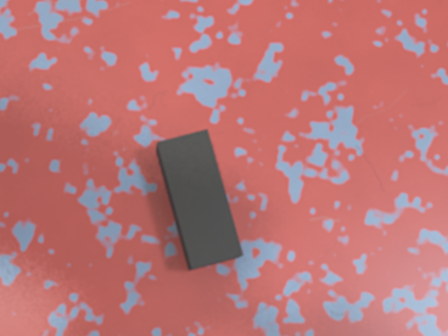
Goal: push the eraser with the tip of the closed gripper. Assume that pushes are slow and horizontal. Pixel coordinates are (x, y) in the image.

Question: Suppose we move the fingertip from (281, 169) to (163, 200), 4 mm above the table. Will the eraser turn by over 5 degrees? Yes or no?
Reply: Yes
